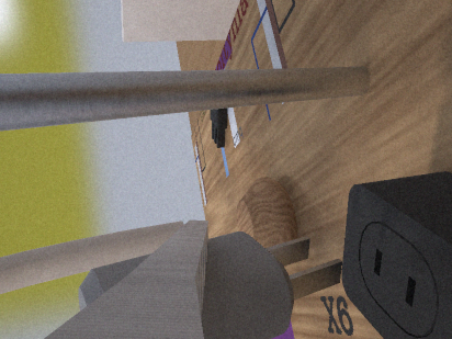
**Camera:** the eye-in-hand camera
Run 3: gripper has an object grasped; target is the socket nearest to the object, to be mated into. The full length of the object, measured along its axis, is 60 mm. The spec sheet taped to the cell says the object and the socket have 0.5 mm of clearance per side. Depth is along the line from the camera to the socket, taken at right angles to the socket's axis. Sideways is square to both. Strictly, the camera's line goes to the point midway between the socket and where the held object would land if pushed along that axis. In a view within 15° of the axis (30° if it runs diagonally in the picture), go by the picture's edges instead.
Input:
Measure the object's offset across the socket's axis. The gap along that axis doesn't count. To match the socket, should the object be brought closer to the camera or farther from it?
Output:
Closer
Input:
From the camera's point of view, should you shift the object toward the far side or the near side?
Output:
The near side
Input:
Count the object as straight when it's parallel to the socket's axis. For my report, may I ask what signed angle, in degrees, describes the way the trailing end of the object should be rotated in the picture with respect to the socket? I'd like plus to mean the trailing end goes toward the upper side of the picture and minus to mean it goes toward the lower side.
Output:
+6°
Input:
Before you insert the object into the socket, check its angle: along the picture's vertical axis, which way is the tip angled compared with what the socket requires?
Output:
Up
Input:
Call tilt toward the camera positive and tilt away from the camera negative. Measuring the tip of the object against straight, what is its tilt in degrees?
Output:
-11°
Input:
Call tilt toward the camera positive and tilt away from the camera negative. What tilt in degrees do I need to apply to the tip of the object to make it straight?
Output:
+11°
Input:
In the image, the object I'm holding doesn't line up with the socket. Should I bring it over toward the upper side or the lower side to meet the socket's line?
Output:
lower
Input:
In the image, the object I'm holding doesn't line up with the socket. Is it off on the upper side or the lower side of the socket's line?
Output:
upper
